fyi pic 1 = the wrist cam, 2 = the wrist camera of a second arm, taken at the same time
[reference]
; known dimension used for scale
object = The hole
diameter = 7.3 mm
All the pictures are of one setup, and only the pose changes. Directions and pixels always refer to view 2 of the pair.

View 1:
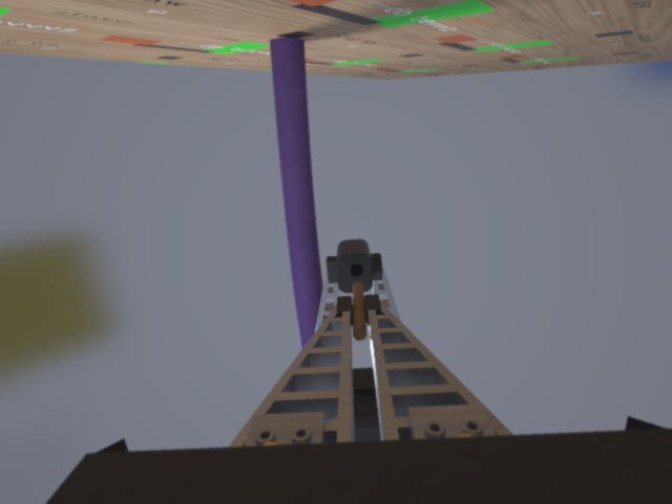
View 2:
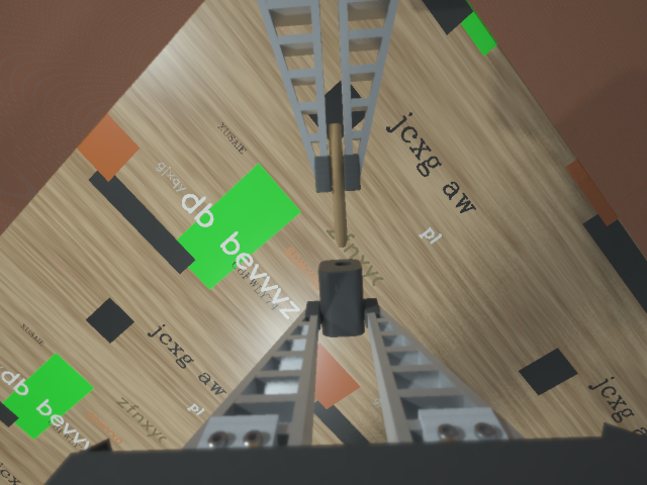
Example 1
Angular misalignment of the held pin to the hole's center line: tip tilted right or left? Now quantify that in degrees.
0°
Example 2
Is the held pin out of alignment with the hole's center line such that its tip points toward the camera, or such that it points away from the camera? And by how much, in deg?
1° toward
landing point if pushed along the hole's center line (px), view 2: (343, 266)
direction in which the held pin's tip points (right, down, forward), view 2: [0.07, 0.98, 0.17]
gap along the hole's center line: 8.9 mm

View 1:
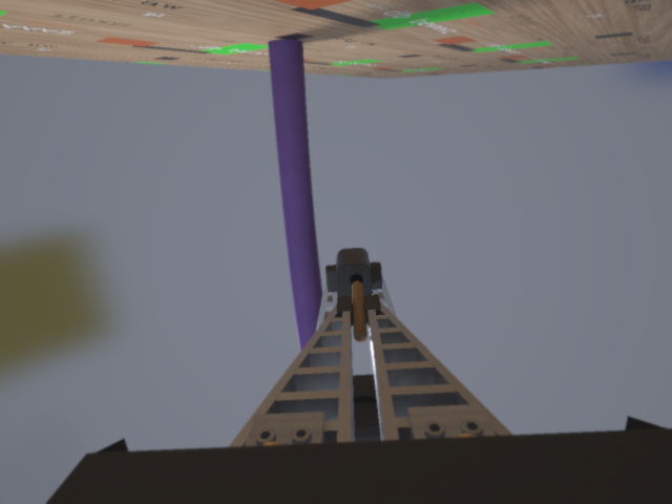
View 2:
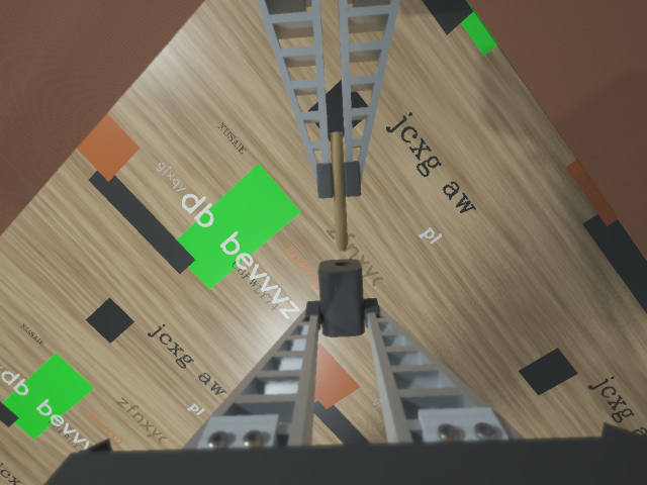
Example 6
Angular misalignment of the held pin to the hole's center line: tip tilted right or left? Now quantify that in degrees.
0°
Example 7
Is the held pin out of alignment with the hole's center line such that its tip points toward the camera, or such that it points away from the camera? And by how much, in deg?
0°
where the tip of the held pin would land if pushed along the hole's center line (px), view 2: (343, 263)
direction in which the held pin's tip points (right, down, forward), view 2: [0.06, 0.98, 0.18]
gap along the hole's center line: 6.1 mm
